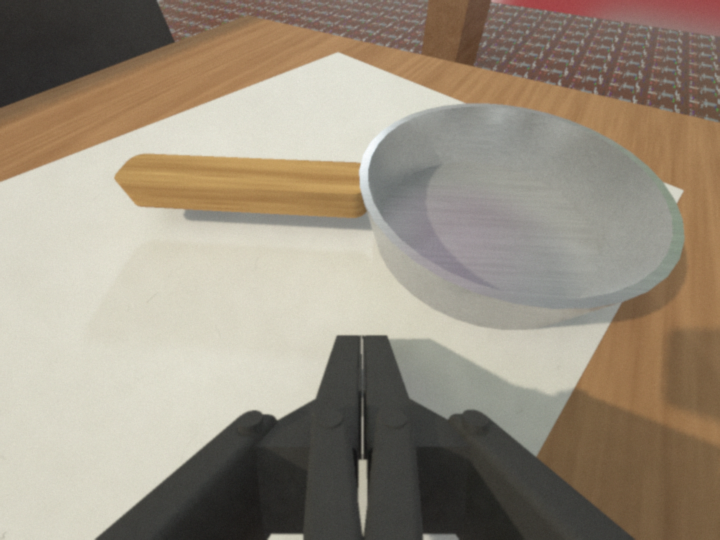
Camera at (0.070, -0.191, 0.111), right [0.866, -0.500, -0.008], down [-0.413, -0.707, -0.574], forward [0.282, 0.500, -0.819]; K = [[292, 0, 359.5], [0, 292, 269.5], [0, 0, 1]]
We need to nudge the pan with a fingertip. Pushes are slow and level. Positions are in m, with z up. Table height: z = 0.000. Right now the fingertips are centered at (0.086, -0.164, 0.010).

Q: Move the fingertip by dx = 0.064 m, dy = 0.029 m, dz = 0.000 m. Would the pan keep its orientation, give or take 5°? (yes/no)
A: yes
